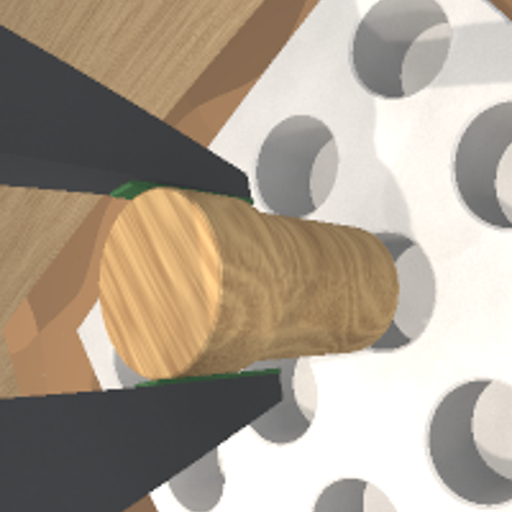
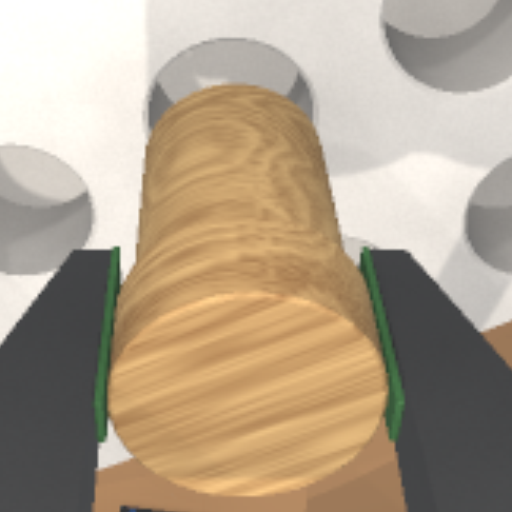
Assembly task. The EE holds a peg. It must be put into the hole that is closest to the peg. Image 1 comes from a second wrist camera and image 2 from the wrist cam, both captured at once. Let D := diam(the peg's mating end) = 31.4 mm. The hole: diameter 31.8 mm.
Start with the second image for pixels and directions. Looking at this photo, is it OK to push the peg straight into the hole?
Yes. It's lined up and straight, so guide it straight in.
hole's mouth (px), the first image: (381, 290)
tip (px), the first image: (344, 289)
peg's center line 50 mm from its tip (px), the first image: (195, 284)
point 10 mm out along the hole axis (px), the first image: (361, 290)
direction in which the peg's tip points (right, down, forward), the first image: [0.70, 0.00, 0.71]
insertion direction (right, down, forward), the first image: [0.70, 0.00, 0.71]
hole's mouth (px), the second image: (231, 118)
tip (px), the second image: (233, 164)
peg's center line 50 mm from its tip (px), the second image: (245, 351)
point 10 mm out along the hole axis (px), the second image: (232, 143)
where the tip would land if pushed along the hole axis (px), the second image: (231, 118)
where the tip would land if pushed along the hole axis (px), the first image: (381, 290)
